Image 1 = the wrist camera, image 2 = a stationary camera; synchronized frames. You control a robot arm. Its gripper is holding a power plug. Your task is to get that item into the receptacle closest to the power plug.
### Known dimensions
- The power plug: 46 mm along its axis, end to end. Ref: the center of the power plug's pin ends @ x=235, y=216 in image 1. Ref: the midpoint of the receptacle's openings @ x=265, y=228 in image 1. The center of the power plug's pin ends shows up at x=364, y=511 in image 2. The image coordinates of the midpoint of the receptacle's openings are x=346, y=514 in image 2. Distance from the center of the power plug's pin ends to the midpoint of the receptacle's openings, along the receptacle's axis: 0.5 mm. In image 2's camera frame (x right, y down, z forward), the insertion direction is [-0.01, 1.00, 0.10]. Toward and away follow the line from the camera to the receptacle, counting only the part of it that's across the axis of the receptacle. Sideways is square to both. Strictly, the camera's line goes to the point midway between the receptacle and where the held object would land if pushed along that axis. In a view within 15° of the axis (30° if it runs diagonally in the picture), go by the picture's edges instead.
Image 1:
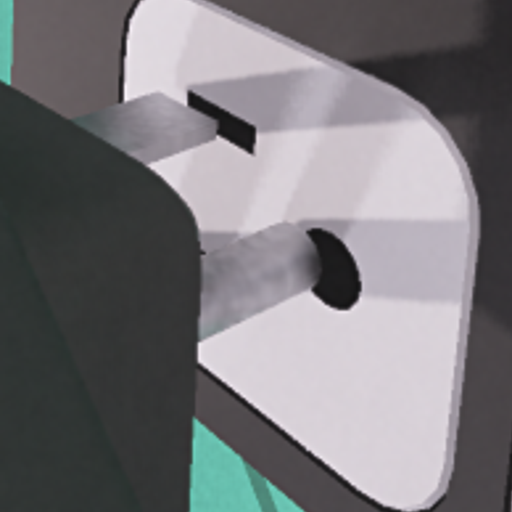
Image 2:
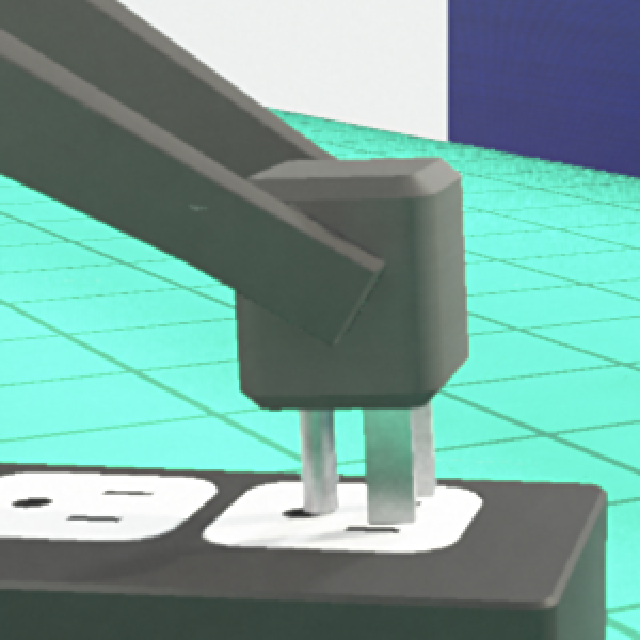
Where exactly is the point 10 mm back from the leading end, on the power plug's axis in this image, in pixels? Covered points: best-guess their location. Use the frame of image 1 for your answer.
x=141, y=256

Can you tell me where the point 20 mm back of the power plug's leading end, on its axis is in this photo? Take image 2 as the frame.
x=357, y=362

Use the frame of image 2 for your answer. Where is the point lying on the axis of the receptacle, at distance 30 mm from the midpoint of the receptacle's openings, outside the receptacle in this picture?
x=345, y=291

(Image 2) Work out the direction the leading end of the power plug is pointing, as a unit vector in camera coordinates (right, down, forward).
[0.03, 0.99, 0.10]

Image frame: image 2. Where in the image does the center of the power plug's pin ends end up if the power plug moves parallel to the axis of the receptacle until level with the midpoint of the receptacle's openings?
x=364, y=514

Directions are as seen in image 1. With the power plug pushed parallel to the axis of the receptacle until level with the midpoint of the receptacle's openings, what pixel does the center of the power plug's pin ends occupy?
x=240, y=214

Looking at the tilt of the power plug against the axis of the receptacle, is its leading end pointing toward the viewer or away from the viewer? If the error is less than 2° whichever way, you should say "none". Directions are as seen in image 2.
none

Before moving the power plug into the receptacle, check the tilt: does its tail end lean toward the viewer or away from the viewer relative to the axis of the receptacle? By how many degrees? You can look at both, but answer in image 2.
1° away

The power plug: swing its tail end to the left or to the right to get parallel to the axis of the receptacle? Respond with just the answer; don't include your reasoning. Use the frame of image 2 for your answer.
Right

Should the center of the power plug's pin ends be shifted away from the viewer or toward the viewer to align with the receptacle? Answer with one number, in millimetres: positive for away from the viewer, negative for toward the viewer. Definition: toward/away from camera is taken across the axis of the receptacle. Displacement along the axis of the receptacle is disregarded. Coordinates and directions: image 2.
0.4

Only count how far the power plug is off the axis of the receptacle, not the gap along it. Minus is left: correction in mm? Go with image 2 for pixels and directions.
-2.4 mm

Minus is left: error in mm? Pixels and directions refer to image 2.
2.4 mm

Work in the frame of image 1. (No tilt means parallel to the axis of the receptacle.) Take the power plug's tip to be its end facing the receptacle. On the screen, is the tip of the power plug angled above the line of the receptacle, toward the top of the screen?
Yes

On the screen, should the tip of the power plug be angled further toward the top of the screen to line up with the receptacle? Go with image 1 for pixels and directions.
No
